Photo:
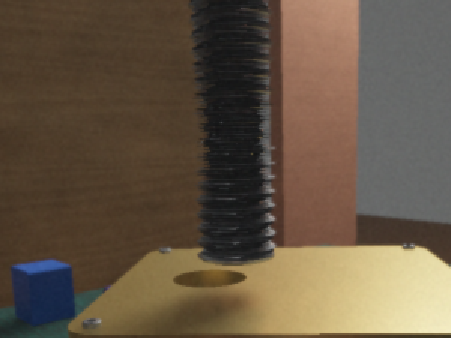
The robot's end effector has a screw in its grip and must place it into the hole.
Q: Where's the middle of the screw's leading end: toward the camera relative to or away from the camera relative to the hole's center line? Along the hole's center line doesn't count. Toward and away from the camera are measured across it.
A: toward
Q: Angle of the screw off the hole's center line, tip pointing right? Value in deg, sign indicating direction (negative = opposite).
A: 0
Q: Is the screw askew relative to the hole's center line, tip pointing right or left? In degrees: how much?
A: 0°
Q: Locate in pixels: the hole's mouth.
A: (209, 278)
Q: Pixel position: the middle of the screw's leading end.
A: (236, 257)
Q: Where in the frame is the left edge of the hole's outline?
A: (172, 279)
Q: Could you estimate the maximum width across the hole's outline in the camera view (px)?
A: 74
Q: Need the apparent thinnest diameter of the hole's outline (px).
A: 18
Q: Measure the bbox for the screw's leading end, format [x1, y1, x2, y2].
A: [201, 250, 272, 265]
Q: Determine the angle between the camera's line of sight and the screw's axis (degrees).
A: 78
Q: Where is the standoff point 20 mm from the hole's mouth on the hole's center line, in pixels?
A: (206, 206)
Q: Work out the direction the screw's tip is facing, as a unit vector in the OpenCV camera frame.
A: [0.02, 0.98, 0.19]
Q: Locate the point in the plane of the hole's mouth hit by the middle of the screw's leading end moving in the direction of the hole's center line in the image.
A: (237, 289)
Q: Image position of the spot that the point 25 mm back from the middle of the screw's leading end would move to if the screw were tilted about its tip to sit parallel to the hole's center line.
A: (233, 157)
